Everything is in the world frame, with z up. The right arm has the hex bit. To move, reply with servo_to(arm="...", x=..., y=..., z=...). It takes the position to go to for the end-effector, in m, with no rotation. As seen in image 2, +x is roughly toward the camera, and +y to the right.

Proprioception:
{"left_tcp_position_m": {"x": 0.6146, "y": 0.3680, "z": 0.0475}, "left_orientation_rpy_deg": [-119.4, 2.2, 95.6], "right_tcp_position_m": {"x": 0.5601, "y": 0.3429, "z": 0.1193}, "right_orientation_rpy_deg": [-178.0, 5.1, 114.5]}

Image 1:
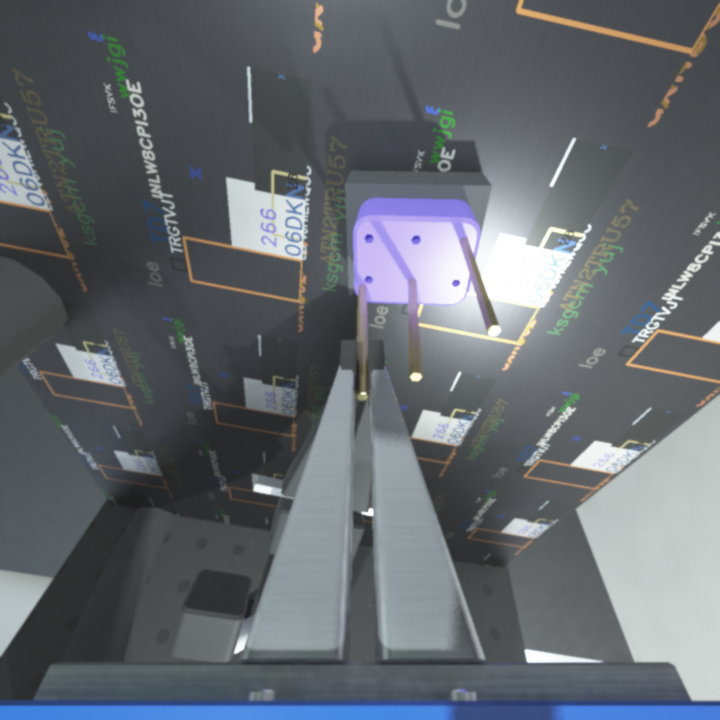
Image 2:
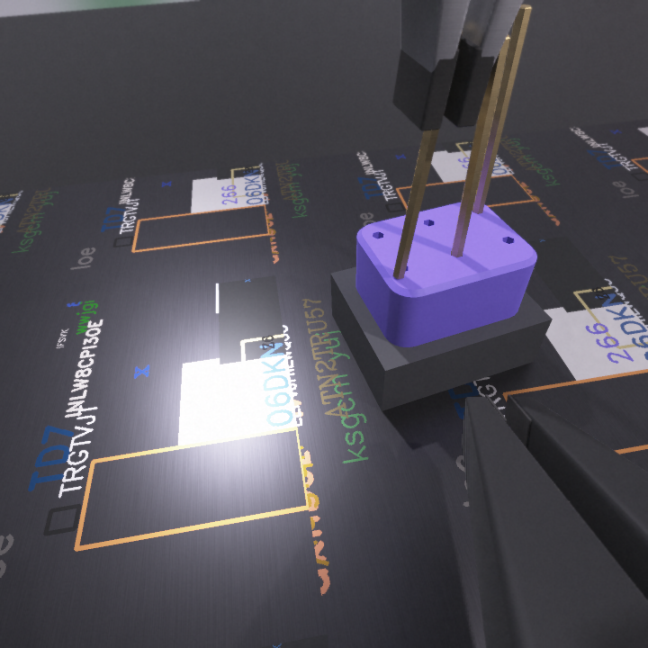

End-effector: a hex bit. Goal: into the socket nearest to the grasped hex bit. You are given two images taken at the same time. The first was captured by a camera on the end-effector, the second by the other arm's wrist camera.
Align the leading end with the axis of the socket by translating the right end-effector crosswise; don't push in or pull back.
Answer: servo_to(arm="right", x=0.5551, y=0.3445, z=0.1193)
